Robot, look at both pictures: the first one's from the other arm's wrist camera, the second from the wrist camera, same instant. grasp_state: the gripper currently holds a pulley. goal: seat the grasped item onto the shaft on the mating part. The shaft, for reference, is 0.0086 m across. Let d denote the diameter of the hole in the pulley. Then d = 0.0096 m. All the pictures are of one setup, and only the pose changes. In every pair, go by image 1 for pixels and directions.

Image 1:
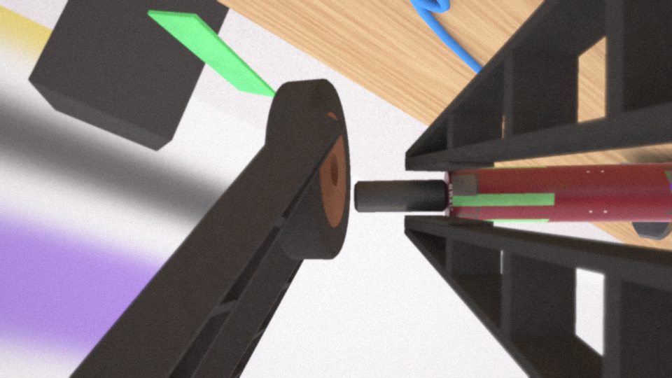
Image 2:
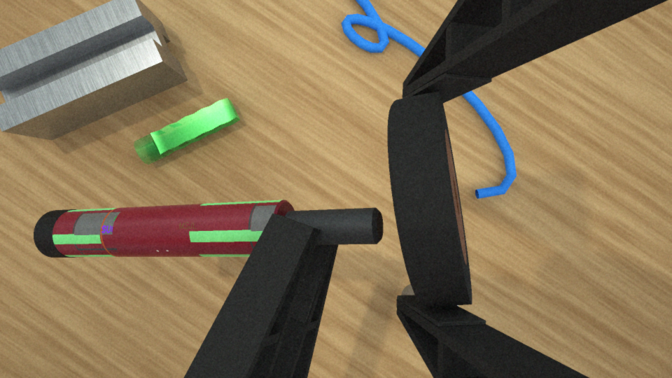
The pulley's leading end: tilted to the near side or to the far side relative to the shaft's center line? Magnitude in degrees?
Near side, 5.4 degrees
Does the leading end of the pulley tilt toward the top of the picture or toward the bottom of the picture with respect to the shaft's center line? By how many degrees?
Up, 0.7 degrees
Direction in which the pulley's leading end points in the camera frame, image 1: [0.97, -0.03, -0.22]

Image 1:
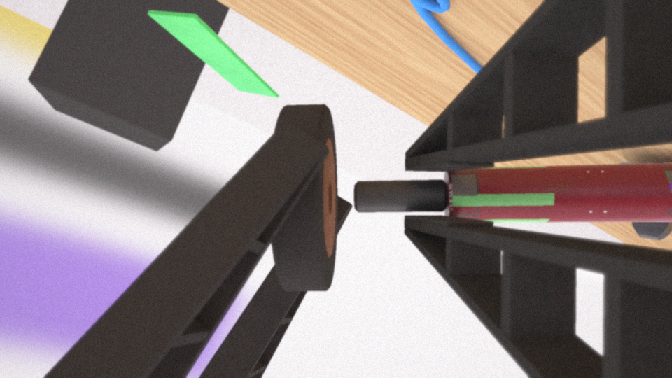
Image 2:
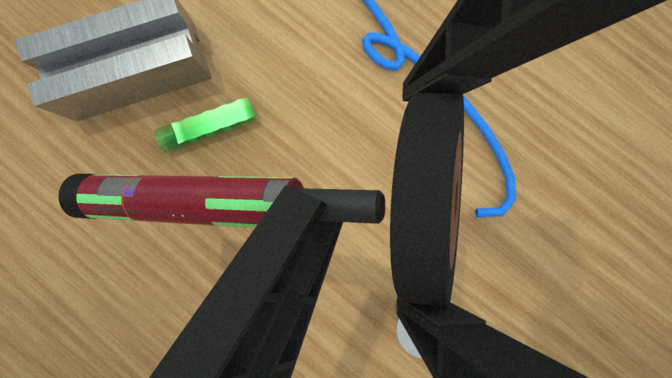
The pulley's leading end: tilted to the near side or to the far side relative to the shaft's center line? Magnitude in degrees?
Far side, 2.2 degrees
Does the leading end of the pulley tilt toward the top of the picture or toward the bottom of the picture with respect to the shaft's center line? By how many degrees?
Down, 0.5 degrees
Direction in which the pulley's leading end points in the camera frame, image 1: [1.00, -0.01, -0.09]
